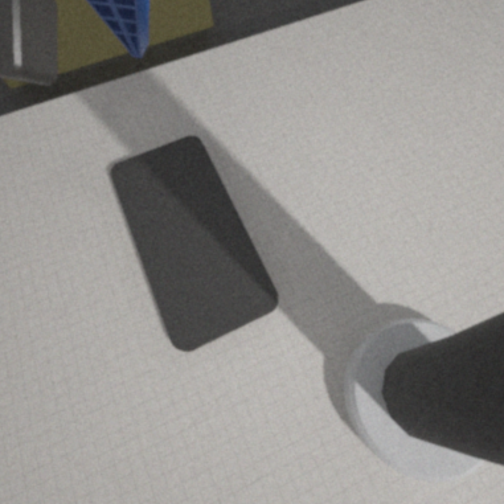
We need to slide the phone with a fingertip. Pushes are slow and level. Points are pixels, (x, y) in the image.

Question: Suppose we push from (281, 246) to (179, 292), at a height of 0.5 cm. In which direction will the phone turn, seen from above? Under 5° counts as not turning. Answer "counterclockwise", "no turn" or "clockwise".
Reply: clockwise
